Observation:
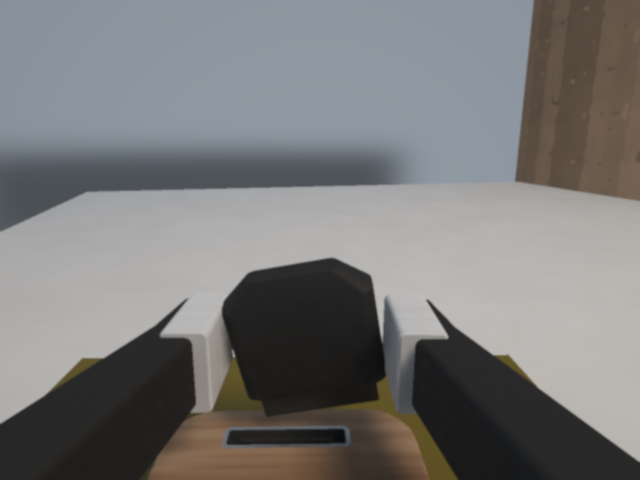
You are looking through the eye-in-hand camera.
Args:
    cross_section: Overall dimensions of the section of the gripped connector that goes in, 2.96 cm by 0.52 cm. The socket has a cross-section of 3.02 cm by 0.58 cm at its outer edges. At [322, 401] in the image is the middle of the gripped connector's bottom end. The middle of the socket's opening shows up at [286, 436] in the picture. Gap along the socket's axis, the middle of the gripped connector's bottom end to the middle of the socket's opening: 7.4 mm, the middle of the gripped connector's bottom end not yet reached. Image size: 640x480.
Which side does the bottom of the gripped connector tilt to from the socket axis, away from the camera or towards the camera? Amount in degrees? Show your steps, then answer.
If it were straight, the gripped connector would be seen about 57° from end-on
It's seen about 47° from end-on
Its tail end leans 57 - 47 = 10° towards the camera, so its bottom points away from the camera
Answer: away, 10°

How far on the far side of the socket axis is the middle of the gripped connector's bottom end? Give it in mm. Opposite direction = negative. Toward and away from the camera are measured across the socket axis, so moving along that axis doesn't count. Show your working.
Bottom at [322, 401], socket at [286, 436]
Gap along the axis ≈ 7.4 mm
Pushed straight in, it lands at [322, 426]
Its miss has a component of 9.2 px away from the camera
Scale that way ≈ 2.49 px/mm
Offset = 9.2 / 2.49 = 3.7 mm
Answer: 3.7

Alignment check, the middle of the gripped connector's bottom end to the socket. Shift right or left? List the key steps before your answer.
Bottom at [322, 401], socket at [286, 436]
Gap along the axis ≈ 7.4 mm
Pushed straight in, it lands at [322, 426]
Its miss has a component of 35.2 px right
Scale that way ≈ 3.84 px/mm
Offset = 35.2 / 3.84 = 9.2 mm
Answer: left

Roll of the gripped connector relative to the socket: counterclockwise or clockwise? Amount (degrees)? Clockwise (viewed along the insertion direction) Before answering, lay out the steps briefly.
Across its bottom, its midline runs from [266, 410] to [378, 393]
Matched to the socket, that would run from [266, 411] to [378, 392]
So it's rolled about 2° clockwise
Answer: clockwise, 2°
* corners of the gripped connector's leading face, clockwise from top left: [267, 402], [377, 386], [379, 400], [265, 417]
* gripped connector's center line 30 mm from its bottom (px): [299, 305]
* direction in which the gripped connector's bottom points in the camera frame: [0.18, 0.90, 0.40]
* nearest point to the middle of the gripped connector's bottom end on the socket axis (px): [286, 411]
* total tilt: 15°
